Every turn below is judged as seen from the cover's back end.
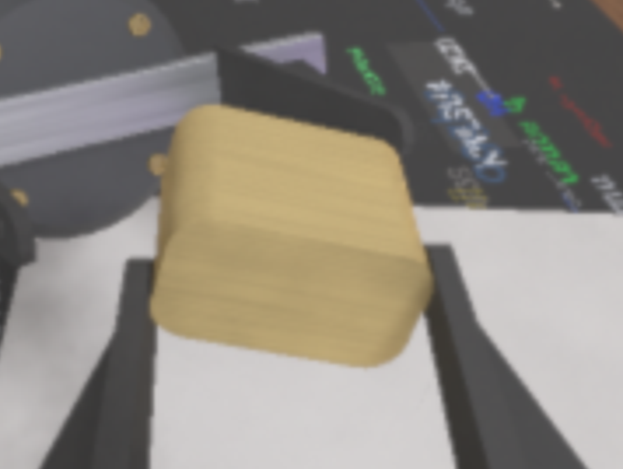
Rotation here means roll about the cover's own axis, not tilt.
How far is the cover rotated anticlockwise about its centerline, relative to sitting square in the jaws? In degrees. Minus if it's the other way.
-17.7

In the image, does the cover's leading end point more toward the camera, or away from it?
away
